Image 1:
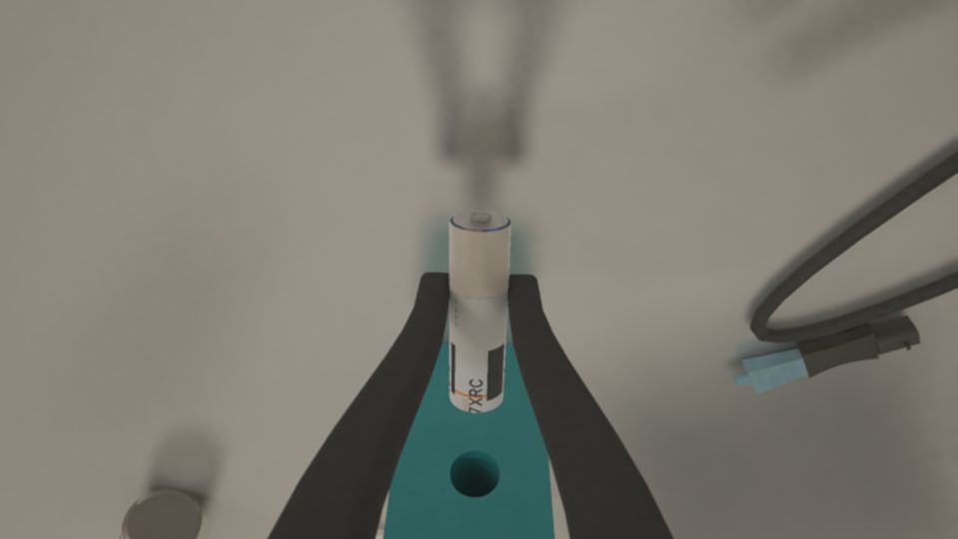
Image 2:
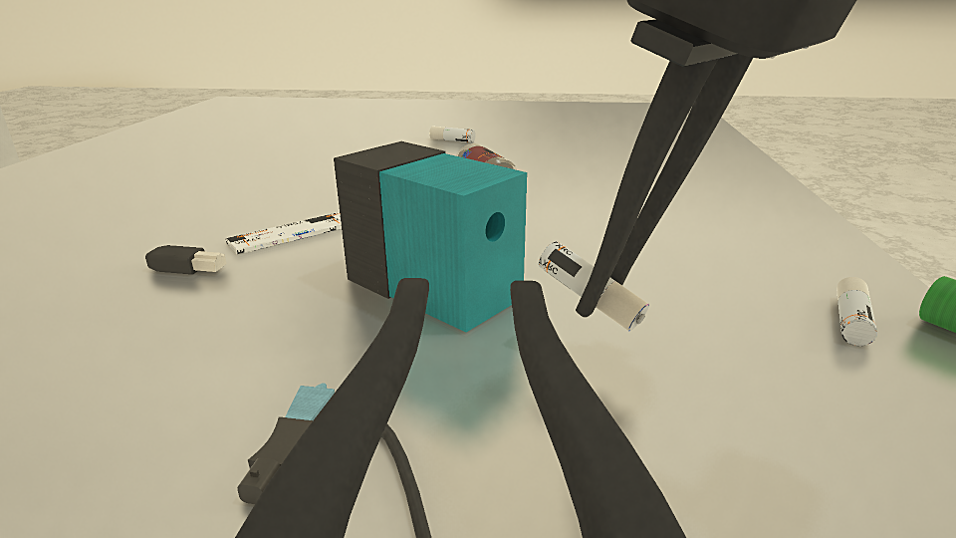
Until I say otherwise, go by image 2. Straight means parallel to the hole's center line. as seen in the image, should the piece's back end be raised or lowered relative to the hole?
it should be raised.
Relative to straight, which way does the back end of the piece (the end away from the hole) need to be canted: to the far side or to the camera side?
Camera side
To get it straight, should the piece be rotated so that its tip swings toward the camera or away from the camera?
Away from the camera
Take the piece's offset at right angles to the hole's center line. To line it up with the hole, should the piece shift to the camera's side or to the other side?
the camera's side
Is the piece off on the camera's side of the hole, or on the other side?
the other side
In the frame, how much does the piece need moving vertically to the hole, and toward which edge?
4.5 mm, toward the top edge
